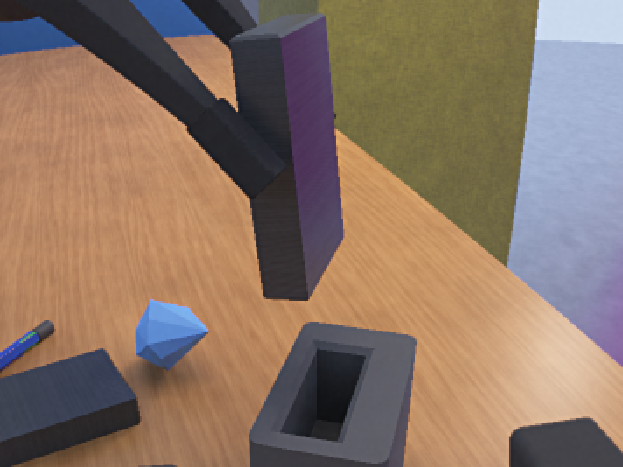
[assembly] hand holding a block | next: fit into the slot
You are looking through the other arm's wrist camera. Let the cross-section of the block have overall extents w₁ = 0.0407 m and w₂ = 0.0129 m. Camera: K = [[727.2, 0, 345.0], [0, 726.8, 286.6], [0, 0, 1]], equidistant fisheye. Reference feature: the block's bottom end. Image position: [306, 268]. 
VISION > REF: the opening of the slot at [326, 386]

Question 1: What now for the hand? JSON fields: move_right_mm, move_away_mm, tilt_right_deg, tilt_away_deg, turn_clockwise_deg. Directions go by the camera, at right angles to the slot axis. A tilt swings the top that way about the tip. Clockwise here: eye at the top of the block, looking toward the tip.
{"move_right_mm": 6.2, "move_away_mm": -14.3, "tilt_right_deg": 6, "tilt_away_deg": -1, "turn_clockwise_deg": -1}
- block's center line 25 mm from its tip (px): [298, 188]
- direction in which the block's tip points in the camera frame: [0.08, 0.88, 0.47]
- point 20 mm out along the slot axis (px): [327, 329]
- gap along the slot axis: 32.3 mm
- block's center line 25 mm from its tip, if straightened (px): [307, 188]
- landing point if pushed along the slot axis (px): [306, 359]
